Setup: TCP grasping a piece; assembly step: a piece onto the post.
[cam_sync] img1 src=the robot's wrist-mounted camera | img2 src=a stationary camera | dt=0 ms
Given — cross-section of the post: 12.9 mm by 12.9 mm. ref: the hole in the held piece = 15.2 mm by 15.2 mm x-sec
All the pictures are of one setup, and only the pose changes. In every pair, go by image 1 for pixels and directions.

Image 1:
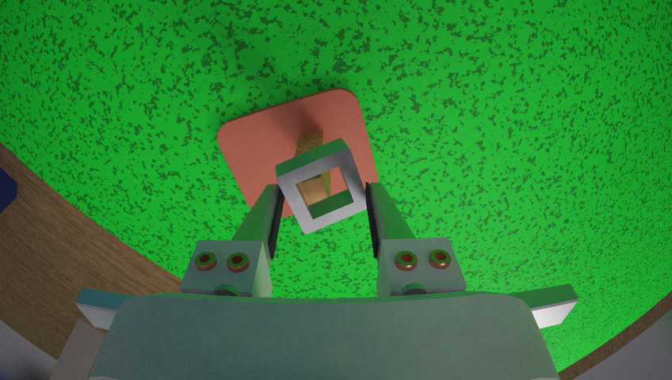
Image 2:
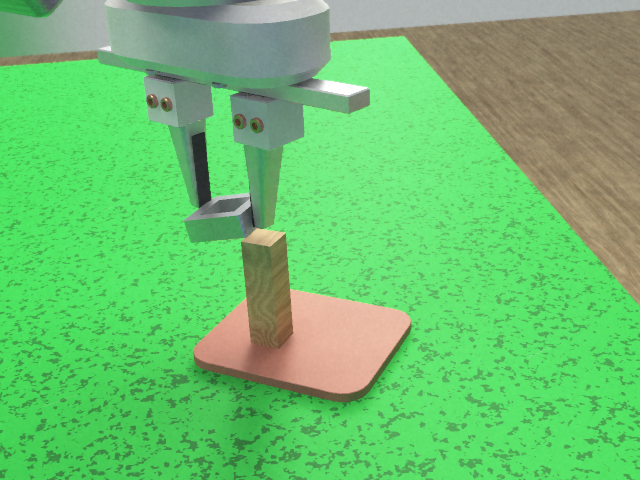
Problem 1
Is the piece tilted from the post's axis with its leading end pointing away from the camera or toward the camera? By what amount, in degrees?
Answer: 4 degrees away
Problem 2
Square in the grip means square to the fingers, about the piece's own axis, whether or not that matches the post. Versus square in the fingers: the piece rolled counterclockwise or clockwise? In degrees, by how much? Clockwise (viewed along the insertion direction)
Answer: 19 degrees counterclockwise
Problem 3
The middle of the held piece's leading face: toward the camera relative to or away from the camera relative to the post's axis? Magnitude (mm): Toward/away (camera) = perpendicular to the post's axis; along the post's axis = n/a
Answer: 11.3 mm toward
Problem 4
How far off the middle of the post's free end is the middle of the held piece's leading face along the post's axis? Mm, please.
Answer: 7.0 mm

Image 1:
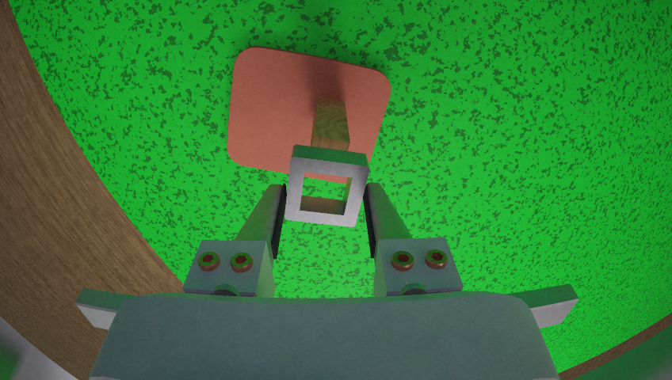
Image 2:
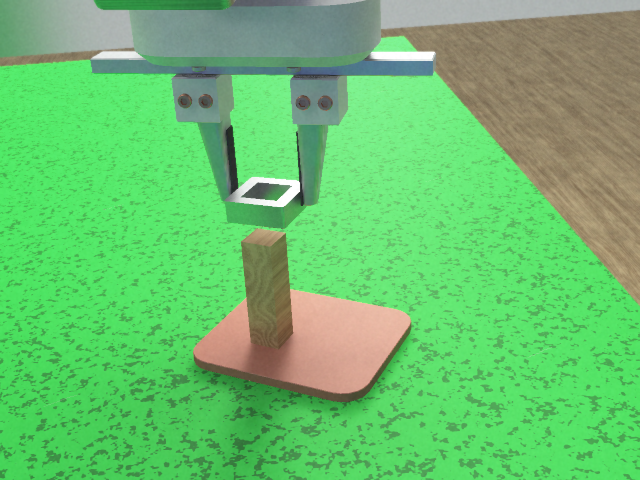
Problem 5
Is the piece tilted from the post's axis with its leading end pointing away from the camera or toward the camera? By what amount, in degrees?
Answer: 0 degrees
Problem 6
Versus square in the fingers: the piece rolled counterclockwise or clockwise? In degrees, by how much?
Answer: 10 degrees clockwise
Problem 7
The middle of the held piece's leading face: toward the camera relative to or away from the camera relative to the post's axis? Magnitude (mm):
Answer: 5.7 mm away
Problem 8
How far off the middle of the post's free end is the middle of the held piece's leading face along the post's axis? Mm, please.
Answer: 7.8 mm

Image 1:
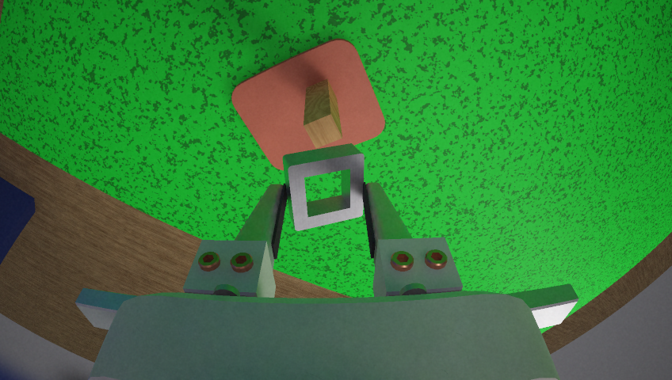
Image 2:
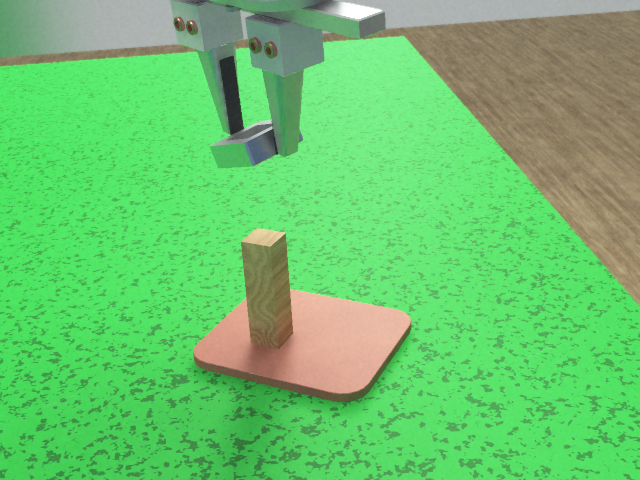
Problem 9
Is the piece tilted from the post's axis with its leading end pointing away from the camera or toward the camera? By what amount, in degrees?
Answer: 8 degrees away
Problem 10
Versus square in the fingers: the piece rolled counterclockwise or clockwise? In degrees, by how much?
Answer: 1 degree counterclockwise
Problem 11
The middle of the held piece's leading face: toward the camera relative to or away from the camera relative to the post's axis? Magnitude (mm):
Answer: 0.8 mm away
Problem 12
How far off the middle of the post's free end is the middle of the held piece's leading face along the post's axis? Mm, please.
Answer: 34.1 mm

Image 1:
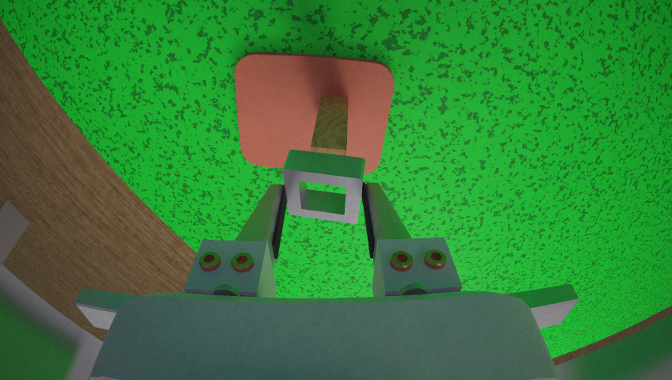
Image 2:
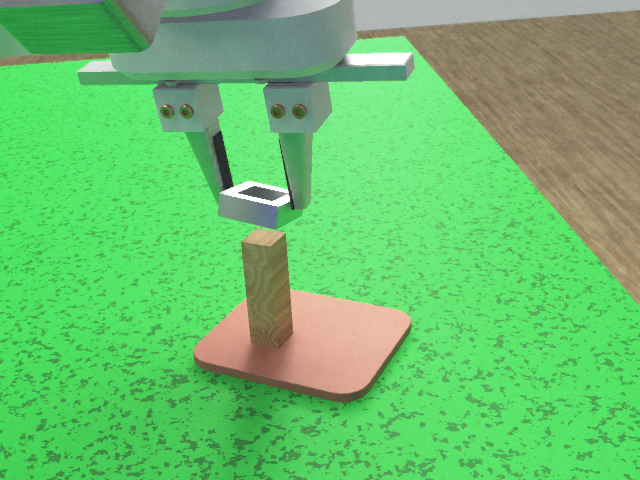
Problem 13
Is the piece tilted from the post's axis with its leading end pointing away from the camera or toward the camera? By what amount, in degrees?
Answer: 11 degrees toward
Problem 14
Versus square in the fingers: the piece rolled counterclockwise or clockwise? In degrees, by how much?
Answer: 1 degree clockwise
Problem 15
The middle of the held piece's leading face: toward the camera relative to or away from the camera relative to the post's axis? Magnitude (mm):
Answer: 0.0 mm
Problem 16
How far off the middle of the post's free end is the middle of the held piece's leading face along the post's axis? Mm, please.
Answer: 8.9 mm
